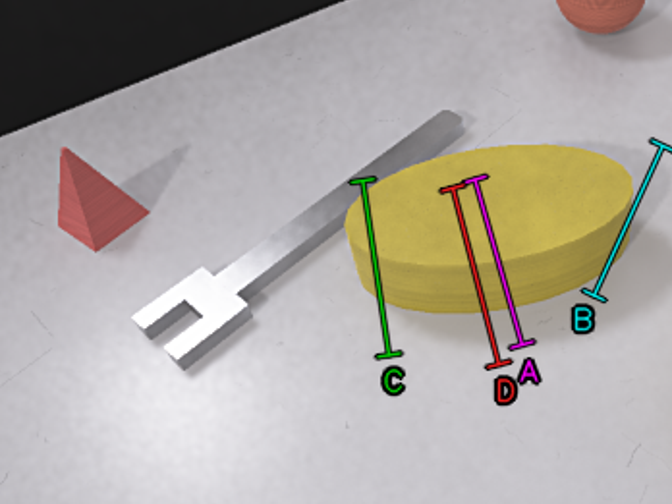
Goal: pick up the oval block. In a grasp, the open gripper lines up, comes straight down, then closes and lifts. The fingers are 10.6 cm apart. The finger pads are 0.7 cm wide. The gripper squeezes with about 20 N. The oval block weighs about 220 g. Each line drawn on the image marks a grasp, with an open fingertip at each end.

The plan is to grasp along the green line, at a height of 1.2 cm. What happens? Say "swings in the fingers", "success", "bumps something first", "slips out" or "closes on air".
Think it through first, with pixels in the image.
Open fingertips: (362, 180) and (388, 355)
Way in: clear.
The fingers overlap it by 2.2 cm from their tips.
They meet a corner or a slope.
That's too steep for friction to hold.
Answer: slips out
